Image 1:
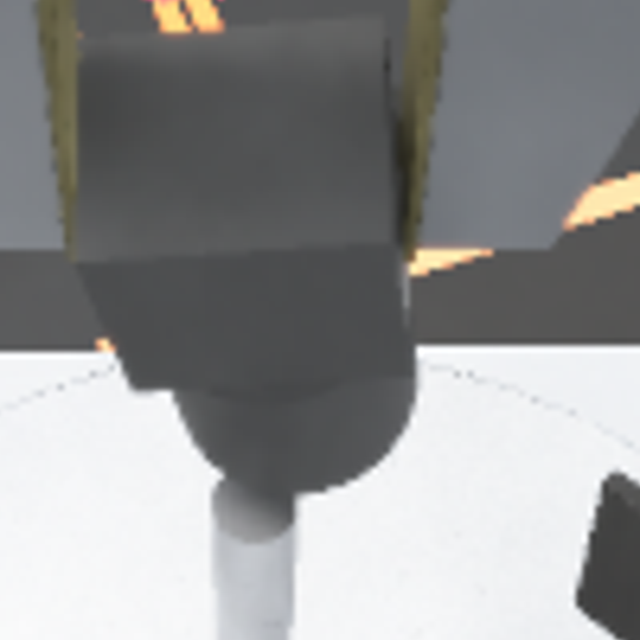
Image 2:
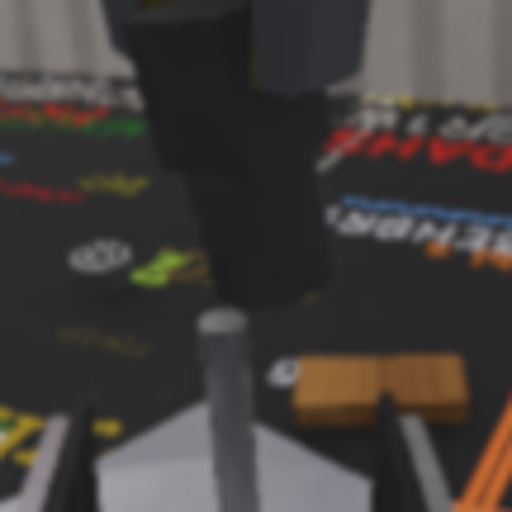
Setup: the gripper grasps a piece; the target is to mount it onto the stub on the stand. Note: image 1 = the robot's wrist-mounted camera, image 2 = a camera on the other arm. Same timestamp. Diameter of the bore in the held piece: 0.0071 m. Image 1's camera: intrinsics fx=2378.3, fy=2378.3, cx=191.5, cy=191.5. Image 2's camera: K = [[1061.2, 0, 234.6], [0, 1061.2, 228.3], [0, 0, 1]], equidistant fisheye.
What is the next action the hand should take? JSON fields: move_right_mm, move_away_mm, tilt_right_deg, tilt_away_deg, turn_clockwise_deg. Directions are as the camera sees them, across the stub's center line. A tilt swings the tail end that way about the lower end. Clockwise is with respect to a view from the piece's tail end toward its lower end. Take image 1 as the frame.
{"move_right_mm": -2.9, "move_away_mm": -7.9, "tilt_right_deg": 7, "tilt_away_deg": 6, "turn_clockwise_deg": 0}
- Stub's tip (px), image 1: (254, 502)
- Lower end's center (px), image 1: (297, 381)
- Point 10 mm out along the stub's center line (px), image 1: (255, 443)
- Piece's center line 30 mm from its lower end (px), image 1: (250, 207)
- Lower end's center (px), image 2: (276, 278)
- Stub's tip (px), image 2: (222, 321)
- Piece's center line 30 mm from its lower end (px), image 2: (226, 74)
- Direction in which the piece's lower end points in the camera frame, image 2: [0.23, 0.90, 0.37]
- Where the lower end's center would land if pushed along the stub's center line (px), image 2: (278, 307)
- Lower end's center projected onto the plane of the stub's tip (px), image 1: (295, 409)
